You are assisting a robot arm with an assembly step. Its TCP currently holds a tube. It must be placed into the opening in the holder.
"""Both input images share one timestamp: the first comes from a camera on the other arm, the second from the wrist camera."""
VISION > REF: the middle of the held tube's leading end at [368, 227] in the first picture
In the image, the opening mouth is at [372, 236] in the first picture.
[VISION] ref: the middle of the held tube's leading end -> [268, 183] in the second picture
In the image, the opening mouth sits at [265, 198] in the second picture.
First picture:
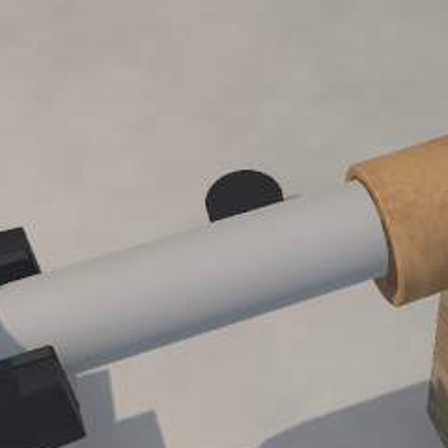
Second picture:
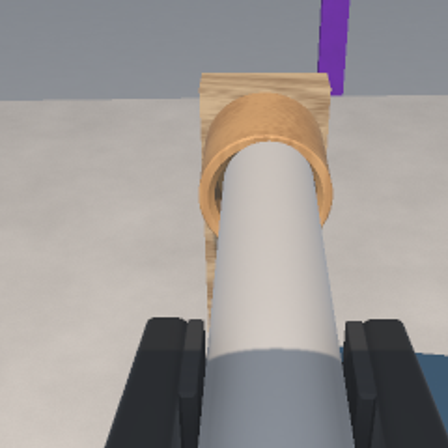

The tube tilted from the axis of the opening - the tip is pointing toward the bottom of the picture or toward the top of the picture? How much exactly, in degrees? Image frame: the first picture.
1.0° down

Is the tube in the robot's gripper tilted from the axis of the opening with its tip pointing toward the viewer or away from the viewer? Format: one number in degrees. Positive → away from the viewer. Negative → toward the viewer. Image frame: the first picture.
0.8

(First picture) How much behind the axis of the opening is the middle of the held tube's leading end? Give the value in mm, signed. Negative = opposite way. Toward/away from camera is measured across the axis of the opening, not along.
-3.7

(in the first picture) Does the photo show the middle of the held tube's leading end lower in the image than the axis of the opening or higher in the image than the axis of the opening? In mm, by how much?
1.9 mm higher

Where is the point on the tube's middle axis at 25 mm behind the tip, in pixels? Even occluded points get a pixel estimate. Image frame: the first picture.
[243, 266]

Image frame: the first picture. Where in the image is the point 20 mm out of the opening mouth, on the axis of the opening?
[275, 268]

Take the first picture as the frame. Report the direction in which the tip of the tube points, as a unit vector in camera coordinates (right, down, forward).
[0.93, -0.29, 0.21]

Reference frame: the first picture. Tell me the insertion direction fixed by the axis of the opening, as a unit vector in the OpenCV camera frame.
[0.93, -0.31, 0.20]

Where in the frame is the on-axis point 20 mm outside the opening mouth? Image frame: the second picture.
[267, 247]

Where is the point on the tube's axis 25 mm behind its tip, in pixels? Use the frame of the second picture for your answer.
[270, 242]

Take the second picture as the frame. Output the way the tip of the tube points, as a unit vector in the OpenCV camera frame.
[0.02, -0.54, 0.84]

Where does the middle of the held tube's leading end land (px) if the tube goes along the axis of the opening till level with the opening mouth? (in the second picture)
[268, 181]

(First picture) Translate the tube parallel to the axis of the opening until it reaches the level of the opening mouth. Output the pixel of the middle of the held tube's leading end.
[373, 226]
